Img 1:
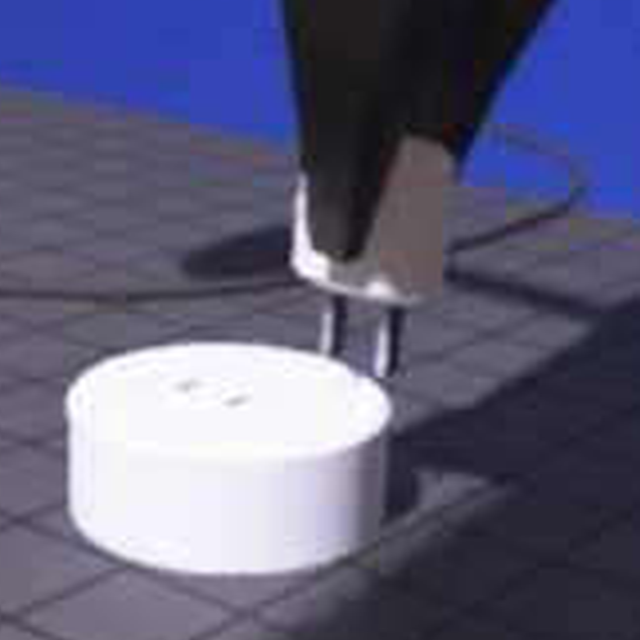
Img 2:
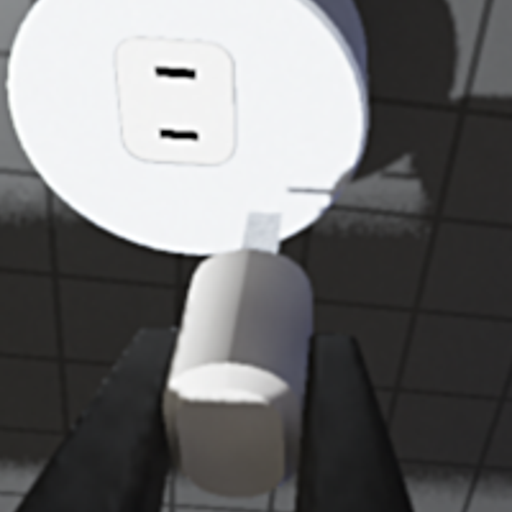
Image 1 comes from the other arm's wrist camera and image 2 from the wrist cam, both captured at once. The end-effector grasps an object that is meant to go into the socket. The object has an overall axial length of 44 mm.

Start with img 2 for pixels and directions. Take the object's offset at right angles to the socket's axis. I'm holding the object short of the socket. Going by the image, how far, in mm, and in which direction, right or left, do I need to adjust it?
21.4 mm, left
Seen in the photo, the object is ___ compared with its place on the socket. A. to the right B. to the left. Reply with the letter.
A
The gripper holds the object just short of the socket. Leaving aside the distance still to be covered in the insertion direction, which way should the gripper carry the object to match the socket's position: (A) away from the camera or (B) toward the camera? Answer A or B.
B
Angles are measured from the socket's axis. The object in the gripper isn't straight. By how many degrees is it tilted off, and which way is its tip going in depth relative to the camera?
3°, tip toward the camera
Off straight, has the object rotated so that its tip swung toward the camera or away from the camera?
Toward the camera
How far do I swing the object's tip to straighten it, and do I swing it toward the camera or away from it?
3°, away from the camera
